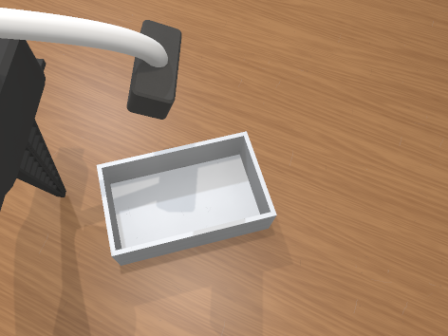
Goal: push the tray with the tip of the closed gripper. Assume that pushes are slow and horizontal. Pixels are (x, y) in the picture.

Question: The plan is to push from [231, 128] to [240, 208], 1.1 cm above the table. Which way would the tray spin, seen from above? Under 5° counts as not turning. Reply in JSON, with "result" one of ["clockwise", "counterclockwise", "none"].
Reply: {"result": "clockwise"}
